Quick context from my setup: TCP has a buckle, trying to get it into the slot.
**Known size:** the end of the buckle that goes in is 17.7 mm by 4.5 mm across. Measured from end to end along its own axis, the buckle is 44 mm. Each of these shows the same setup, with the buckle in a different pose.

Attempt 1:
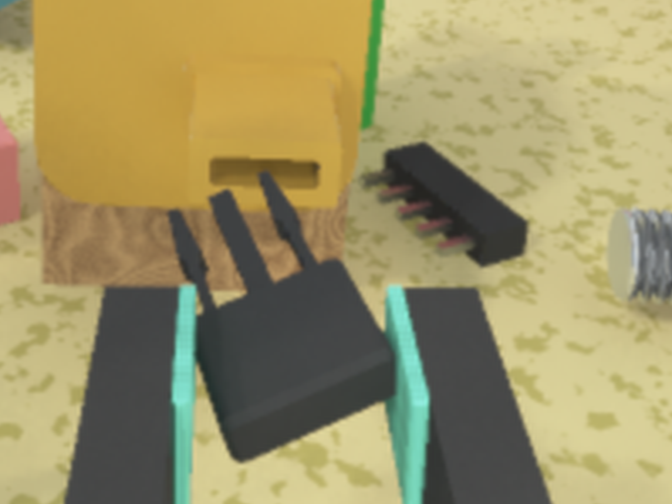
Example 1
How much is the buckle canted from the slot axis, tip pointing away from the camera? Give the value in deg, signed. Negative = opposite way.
-1
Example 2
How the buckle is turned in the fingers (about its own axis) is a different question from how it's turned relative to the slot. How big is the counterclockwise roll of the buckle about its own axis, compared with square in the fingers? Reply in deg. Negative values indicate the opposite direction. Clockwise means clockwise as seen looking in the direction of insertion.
17
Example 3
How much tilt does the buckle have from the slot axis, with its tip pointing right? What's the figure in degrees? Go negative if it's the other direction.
-15
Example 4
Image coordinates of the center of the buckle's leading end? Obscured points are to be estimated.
[221, 202]

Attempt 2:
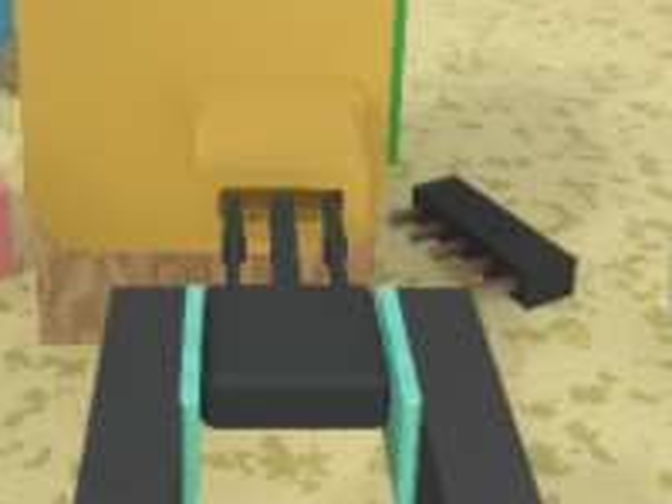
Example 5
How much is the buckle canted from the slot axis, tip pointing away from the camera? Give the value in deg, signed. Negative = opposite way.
0
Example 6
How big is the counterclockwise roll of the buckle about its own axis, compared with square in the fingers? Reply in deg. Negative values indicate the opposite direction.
0
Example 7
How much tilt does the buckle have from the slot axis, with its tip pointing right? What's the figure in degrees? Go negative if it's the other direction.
0
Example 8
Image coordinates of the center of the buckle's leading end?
[281, 209]

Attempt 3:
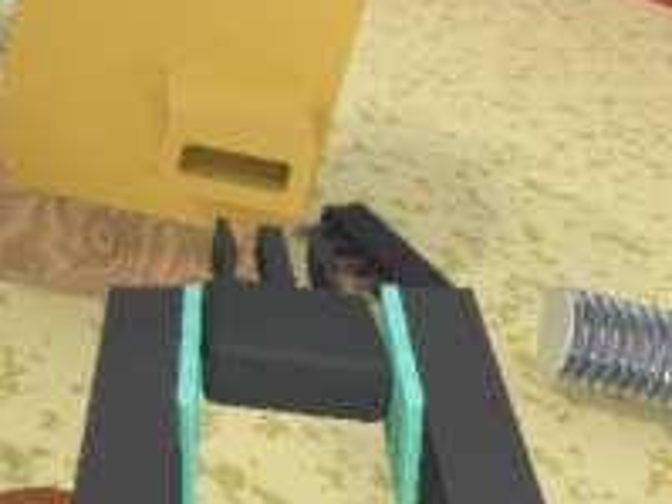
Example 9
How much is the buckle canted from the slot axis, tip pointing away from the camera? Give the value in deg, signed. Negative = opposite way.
6
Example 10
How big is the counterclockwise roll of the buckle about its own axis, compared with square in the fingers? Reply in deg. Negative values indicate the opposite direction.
-9
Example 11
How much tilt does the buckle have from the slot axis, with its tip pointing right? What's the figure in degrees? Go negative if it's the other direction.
-3
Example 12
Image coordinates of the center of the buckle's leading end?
[267, 238]

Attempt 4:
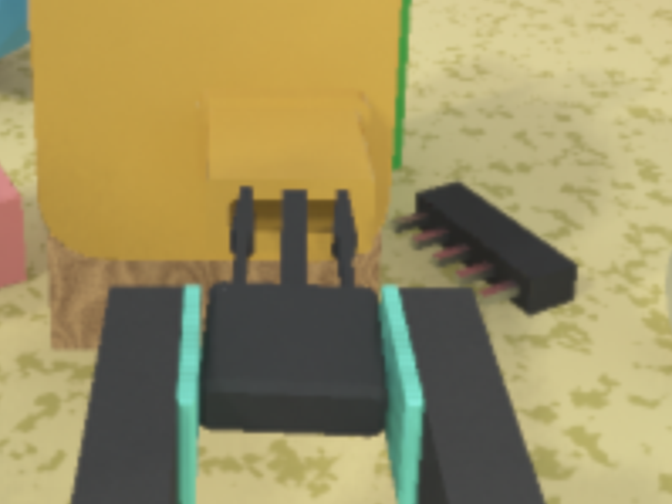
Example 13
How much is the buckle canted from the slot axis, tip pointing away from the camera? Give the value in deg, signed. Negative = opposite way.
-3
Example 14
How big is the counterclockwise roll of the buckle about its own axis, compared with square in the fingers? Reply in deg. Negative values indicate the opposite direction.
0
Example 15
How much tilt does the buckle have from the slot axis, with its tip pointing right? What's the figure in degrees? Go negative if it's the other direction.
3
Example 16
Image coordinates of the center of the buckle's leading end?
[294, 200]
